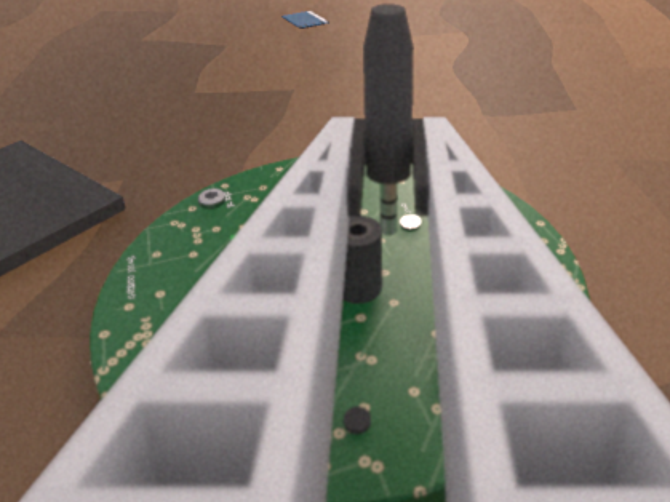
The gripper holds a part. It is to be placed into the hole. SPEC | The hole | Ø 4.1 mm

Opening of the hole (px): (357, 230)
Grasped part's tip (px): (388, 232)
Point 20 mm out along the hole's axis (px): (355, 145)
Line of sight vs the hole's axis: 53°
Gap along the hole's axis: 2.5 mm
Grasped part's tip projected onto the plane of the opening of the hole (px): (388, 242)
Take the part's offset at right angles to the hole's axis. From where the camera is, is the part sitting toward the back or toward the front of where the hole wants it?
front
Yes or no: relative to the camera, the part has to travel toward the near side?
No
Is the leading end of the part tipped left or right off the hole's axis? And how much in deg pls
0°
